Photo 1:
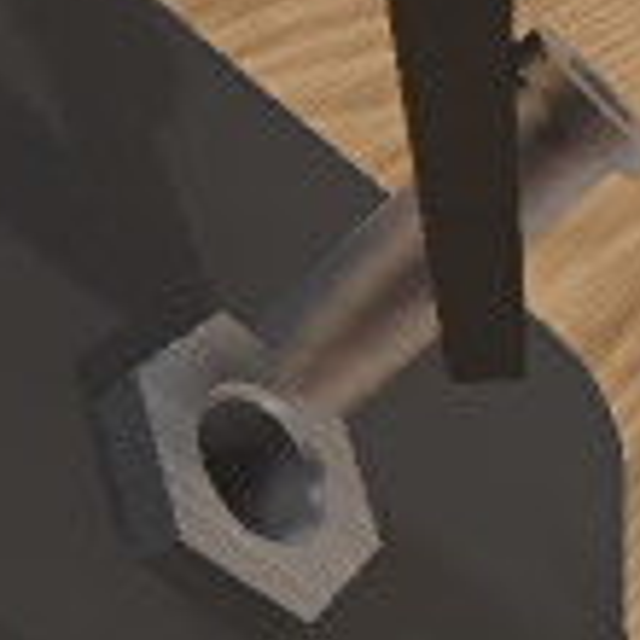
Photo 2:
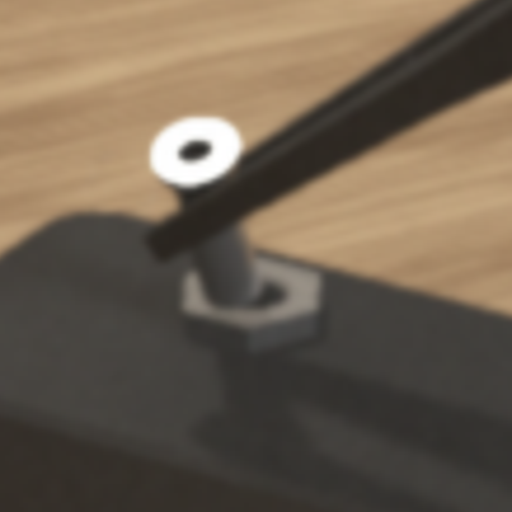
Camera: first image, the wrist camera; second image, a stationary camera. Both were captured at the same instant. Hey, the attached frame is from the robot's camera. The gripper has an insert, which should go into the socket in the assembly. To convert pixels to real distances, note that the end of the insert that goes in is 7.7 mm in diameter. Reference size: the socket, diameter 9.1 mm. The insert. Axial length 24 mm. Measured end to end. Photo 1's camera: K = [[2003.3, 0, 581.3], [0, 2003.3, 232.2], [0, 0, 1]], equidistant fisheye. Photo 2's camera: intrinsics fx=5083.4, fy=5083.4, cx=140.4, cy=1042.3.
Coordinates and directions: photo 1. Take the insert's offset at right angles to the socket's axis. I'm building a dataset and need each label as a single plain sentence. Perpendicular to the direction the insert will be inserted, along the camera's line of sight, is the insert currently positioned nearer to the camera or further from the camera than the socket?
It is positioned further from the camera.

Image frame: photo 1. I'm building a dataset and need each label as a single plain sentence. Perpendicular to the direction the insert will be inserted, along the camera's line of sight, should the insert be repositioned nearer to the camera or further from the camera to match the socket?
It should be repositioned nearer to the camera.

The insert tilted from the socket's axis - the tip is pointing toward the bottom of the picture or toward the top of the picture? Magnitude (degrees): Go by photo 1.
12° down

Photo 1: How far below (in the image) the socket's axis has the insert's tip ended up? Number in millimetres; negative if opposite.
-3.5

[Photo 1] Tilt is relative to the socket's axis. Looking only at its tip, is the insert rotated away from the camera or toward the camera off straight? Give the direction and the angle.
Toward the camera, 15°

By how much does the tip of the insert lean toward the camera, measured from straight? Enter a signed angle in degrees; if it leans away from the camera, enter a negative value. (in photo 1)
15°

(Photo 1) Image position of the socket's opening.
(263, 463)

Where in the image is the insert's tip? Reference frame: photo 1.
(305, 368)

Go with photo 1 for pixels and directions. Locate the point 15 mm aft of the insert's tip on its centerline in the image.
(487, 196)

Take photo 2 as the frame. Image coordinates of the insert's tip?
(231, 287)

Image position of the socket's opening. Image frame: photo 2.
(251, 291)

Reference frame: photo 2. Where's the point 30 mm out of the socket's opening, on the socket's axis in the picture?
(247, 74)

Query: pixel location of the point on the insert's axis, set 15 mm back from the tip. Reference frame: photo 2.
(208, 202)

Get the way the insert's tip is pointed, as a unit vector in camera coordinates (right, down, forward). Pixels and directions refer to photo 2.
[0.20, 0.59, 0.78]

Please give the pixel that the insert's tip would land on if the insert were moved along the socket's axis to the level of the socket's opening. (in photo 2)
(231, 309)

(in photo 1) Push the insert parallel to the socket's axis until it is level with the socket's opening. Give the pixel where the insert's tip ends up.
(269, 389)

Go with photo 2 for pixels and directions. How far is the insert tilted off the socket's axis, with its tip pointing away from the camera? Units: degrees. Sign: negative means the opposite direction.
17

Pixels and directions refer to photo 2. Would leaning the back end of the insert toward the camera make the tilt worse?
Yes
